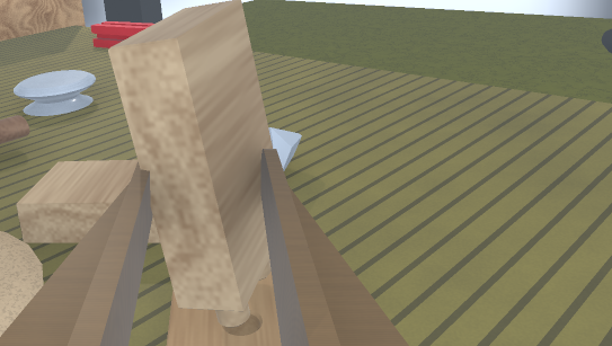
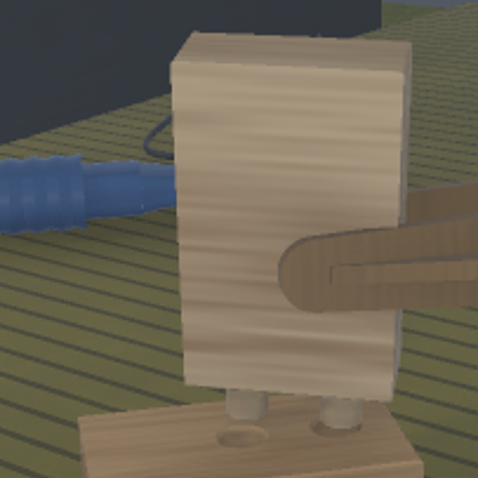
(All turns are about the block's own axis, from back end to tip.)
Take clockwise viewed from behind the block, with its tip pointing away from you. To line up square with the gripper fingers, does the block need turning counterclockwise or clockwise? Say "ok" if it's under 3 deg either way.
counterclockwise
